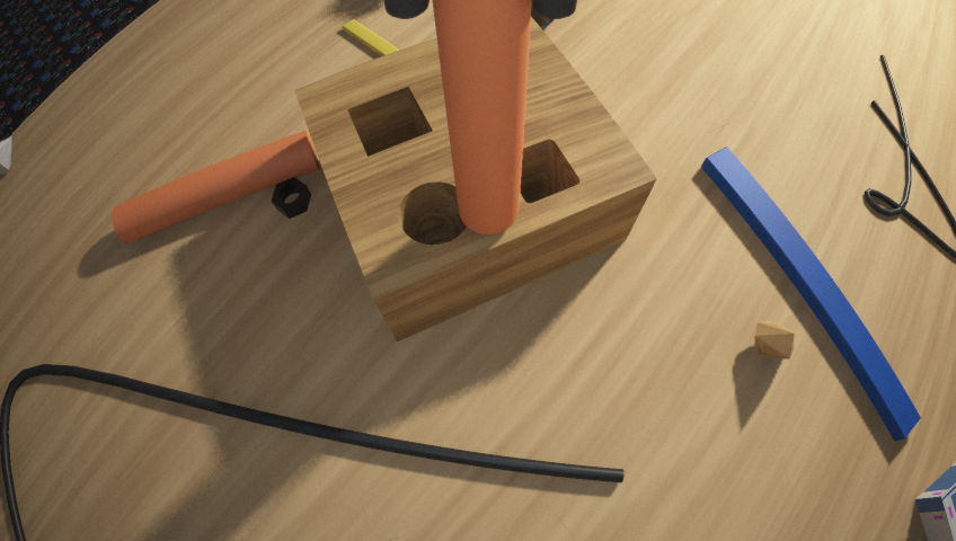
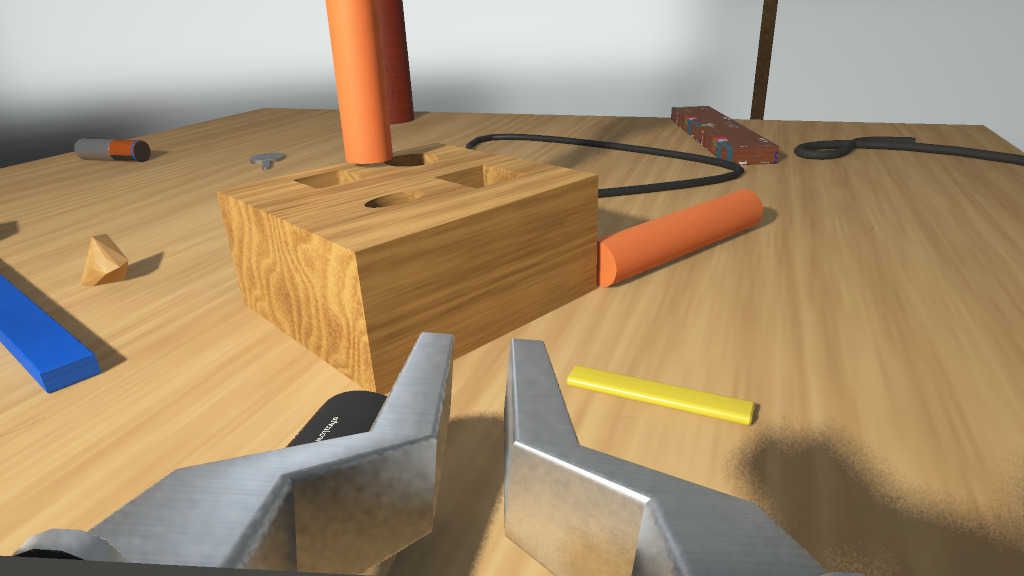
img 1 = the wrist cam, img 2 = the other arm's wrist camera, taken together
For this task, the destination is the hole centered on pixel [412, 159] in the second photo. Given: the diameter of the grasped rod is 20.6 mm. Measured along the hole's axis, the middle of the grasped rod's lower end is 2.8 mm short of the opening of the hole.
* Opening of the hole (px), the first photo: (434, 212)
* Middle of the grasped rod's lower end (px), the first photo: (488, 207)
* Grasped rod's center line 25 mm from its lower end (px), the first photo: (487, 165)
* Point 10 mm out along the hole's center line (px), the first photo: (432, 197)
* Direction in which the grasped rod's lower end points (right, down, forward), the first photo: [0.03, 0.40, 0.92]
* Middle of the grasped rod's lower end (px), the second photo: (369, 158)
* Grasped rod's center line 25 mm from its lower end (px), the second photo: (363, 100)
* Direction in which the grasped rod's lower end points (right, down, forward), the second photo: [0.02, 0.91, 0.41]
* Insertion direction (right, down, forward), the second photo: [0.04, 0.91, 0.42]
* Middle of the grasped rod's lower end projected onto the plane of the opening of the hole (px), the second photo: (370, 164)
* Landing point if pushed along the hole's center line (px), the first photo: (488, 211)

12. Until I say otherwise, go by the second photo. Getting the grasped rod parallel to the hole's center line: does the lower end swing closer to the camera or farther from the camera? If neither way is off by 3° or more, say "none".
none

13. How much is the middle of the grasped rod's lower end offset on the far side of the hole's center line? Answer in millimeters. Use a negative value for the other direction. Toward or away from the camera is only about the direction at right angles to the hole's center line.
-2.6

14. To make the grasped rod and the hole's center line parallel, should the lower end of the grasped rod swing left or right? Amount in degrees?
1° right

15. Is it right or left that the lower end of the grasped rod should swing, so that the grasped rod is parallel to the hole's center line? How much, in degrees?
1° right

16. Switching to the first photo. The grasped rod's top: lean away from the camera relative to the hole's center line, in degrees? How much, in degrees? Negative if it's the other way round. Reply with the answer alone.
0
